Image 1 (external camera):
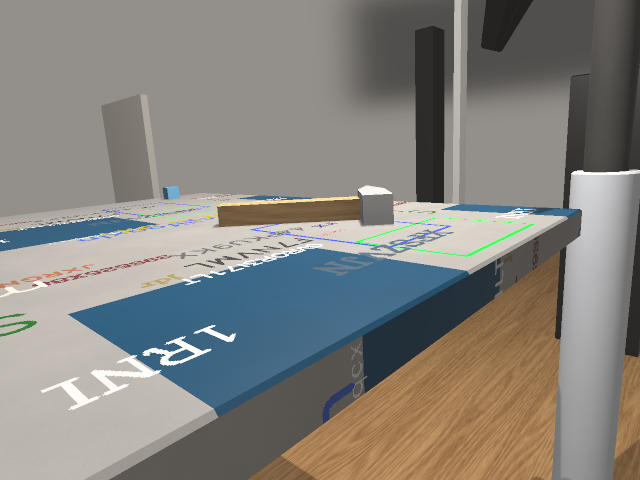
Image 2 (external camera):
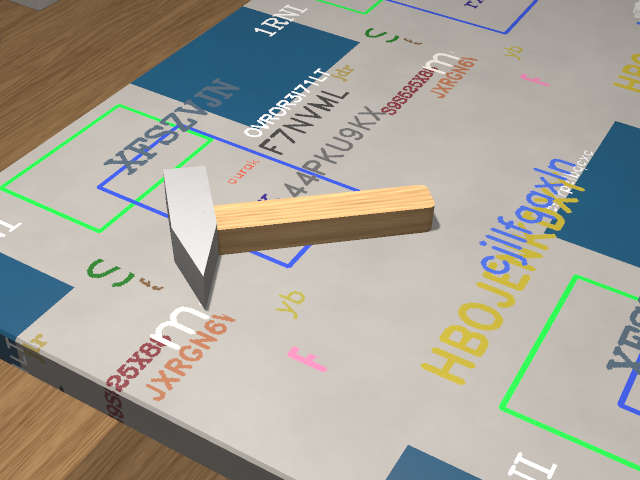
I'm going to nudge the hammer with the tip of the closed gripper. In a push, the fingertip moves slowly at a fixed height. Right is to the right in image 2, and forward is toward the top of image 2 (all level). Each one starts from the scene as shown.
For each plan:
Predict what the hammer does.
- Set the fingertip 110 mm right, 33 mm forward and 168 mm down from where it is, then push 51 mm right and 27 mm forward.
It slides, and turns counterclockwise by about 50° (seen from above).
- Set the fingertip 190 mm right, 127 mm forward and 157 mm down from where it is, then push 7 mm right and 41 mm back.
It slides, and turns clockwise by about 25° (seen from above).
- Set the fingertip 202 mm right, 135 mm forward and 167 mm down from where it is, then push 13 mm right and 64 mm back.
It slides, and turns clockwise by about 30° (seen from above).
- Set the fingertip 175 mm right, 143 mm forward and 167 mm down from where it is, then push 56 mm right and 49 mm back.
It slides, and turns clockwise by about 20° (seen from above).
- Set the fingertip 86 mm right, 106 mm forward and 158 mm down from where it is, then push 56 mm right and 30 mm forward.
It slides, and turns clockwise by about 40° (seen from above).
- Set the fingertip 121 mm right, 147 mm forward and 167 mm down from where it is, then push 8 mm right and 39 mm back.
It slides along with almost no turn.
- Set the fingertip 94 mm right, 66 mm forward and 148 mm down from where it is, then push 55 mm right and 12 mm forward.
It slides, and turns counterclockwise by about 35° (seen from above).
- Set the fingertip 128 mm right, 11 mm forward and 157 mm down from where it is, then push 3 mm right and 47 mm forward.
It slides, and turns counterclockwise by about 20° (seen from above).
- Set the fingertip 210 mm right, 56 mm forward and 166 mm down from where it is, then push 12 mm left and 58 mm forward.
It slides, and turns counterclockwise by about 35° (seen from above).
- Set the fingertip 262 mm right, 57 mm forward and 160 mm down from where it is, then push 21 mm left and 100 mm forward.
It slides, and turns counterclockwise by about 35° (seen from above).
